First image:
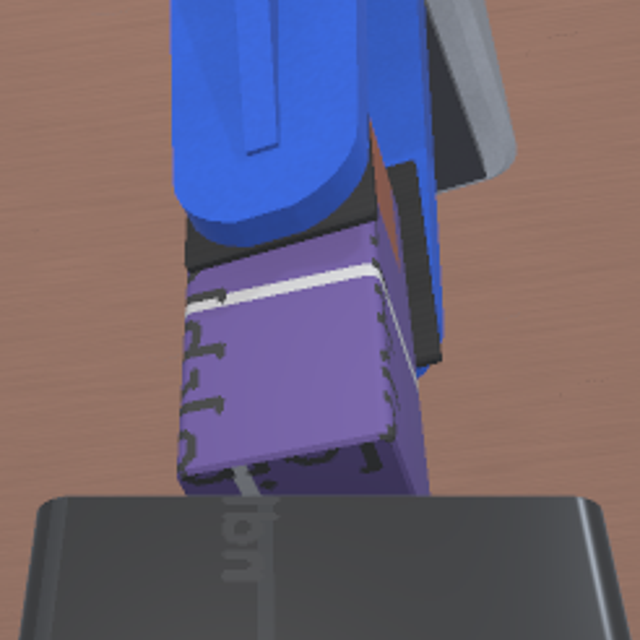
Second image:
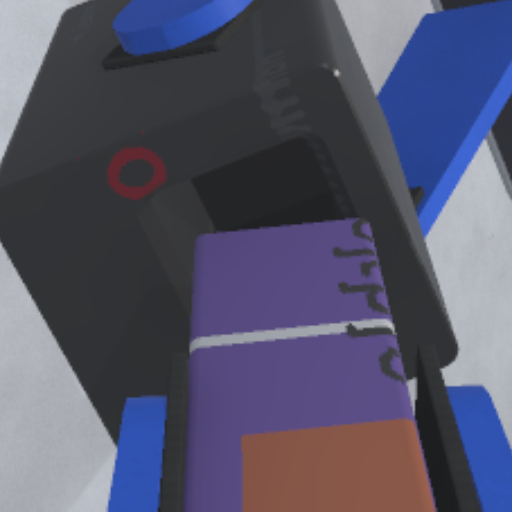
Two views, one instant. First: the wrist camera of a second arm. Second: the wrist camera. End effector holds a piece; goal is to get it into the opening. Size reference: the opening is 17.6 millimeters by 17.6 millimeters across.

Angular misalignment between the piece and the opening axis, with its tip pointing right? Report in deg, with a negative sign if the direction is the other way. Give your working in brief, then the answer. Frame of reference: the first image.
Tip at [311, 518]
30 mm back along its center line: [301, 252]
If it were straight, that would be at [301, 252]
The difference has a component of 0.0 px left
At about 10.65 px/mm, that's 0.0 / 10.65 = 0.0 mm
Its rear end leans asin(0.0 / 30) = 0° that way
Answer: 0
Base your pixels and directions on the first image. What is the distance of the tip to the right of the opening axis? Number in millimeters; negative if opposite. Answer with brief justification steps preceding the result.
Tip at [311, 518], opening at [356, 607]
Gap along the axis ≈ 6.9 mm
Pushed straight in, it lands at [313, 596]
Its miss has a component of 42.0 px left
Scale that way ≈ 13.44 px/mm
Offset = 42.0 / 13.44 = 3.1 mm
Answer: -3.1
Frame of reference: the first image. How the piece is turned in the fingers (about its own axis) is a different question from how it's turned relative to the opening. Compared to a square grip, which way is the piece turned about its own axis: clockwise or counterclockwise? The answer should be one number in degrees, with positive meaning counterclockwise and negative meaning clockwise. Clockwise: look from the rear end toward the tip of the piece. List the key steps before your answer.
Across its tip, its midline runs from [208, 536] to [417, 500]
Square in the fingers, that would run from [211, 541] to [415, 495]
So it's rolled about 5° counterclockwise
Answer: 5
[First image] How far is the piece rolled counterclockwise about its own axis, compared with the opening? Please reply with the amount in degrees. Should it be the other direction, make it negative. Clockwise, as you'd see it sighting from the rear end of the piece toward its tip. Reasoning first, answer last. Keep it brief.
Across its tip, its midline runs from [208, 536] to [417, 500]
Matched to the opening, that would run from [202, 518] to [419, 518]
So it's rolled about 17° clockwise
Answer: -17
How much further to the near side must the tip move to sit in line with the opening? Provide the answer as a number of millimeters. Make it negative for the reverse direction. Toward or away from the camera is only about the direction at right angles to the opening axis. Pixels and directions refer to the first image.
-1.7
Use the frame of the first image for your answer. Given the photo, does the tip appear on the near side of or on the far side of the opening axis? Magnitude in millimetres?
1.7 mm to the near side
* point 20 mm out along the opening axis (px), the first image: [343, 401]
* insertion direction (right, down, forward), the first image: [0.00, 0.71, -0.70]
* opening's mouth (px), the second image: [260, 241]
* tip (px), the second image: [289, 299]
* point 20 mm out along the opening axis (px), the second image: [266, 364]
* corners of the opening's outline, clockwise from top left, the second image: [146, 203], [307, 140], [370, 279], [216, 337]
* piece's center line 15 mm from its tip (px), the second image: [298, 400]
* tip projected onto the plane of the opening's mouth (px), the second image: [286, 261]
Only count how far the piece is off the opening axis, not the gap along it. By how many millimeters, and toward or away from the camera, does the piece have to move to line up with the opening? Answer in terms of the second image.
2.6 mm toward the camera.
